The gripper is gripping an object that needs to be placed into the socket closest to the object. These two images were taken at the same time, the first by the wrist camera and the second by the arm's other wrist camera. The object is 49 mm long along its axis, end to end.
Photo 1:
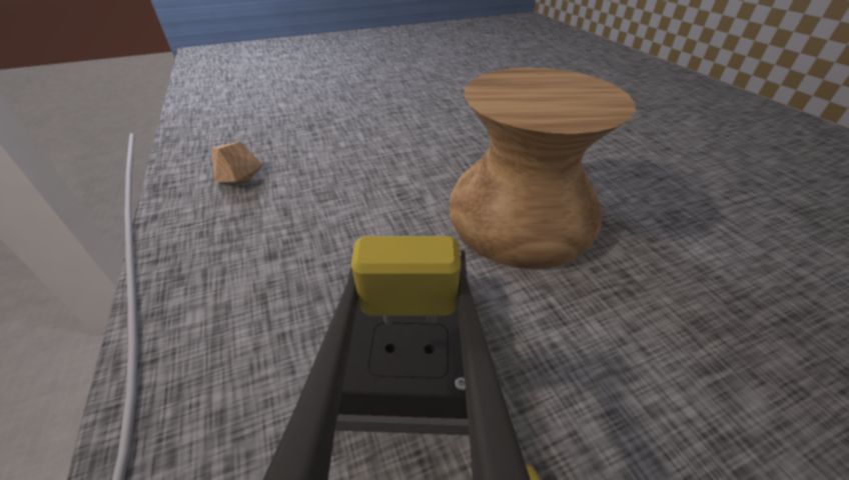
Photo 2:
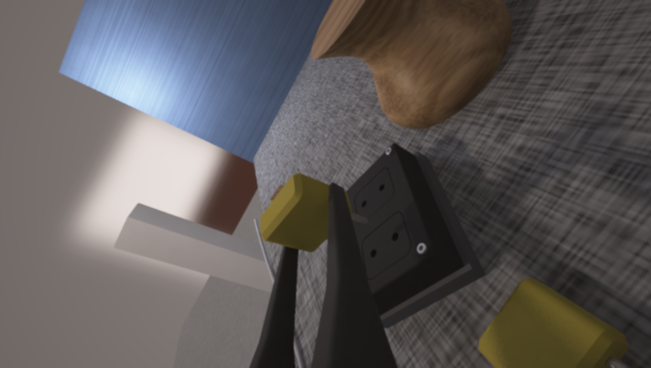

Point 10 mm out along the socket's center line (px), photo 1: (409, 336)

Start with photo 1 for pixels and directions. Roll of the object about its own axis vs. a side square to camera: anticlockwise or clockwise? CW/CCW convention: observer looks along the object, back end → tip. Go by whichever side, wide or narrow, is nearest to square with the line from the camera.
Clockwise
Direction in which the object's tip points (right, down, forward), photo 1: [0.00, 0.66, 0.75]
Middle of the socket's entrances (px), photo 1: (409, 348)
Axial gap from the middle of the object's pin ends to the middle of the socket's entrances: 23 mm
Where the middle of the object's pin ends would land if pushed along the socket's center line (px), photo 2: (385, 244)
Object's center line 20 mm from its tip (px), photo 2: (325, 222)

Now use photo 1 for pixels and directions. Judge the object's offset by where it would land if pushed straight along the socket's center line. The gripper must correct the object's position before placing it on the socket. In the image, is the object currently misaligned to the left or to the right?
To the right
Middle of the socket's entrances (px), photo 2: (383, 245)
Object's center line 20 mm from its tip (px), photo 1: (408, 295)

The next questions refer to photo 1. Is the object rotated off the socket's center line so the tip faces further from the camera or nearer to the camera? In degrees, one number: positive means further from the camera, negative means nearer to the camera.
7

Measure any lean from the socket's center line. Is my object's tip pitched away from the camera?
Yes.
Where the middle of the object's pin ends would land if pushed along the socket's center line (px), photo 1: (411, 348)
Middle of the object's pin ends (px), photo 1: (410, 320)
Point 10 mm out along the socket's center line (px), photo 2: (371, 239)
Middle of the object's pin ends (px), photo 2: (354, 231)

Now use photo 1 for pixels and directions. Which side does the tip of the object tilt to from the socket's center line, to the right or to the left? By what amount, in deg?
0°

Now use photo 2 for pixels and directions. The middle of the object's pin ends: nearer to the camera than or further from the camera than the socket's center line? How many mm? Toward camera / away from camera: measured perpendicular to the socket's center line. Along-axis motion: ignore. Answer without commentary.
Nearer, 1 mm
